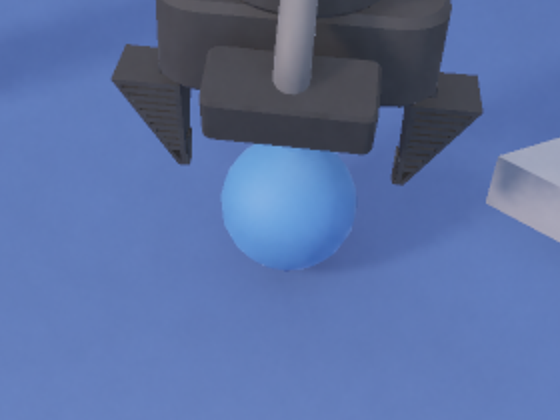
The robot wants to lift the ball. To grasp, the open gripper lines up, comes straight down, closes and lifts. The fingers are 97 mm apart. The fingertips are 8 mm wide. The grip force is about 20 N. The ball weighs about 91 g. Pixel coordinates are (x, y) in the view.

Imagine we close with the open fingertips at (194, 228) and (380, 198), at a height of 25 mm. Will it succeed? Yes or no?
Yes
